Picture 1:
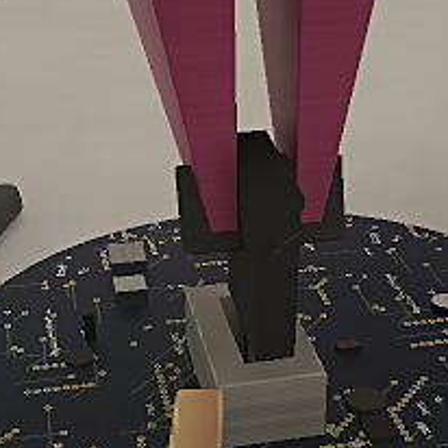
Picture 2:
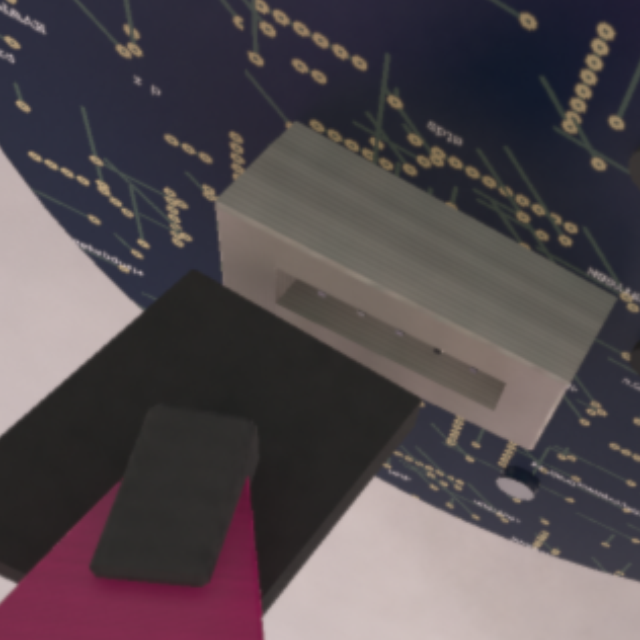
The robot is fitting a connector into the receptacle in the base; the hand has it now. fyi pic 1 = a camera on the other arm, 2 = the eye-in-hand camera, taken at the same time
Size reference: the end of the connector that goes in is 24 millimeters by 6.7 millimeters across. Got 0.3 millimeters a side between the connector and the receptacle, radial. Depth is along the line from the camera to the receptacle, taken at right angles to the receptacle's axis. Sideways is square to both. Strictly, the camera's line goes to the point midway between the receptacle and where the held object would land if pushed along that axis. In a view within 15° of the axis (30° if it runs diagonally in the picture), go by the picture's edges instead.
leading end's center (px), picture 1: [258, 320]
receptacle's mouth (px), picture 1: [250, 326]
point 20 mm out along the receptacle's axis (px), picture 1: [249, 225]
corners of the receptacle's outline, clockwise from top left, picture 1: [217, 297], [255, 293], [285, 359], [244, 364]
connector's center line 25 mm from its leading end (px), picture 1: [261, 190]
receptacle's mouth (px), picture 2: [391, 343]
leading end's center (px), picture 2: [311, 349]
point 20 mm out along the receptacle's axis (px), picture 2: [276, 500]
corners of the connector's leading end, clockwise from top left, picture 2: [194, 266], [423, 397], [416, 423], [199, 301]
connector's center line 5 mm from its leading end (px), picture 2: [278, 385]
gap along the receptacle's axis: 5 mm
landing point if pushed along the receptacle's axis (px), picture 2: [337, 318]
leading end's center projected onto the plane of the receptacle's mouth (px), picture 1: [258, 342]

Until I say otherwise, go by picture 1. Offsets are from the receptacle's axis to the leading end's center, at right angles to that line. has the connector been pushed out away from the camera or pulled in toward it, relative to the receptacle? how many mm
pulled in toward the camera, 6 mm

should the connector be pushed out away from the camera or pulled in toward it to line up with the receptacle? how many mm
pushed out away from the camera, 6 mm

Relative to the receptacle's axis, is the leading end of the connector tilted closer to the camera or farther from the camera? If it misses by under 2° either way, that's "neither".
farther

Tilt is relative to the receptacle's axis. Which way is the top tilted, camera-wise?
Toward the camera.

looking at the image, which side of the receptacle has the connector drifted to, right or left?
right

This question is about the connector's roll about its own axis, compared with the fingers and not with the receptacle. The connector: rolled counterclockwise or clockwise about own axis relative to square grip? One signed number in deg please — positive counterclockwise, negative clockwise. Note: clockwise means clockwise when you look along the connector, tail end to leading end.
0

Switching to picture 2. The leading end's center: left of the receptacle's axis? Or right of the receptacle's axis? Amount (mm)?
left, 6 mm

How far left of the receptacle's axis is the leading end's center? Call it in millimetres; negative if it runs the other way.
6
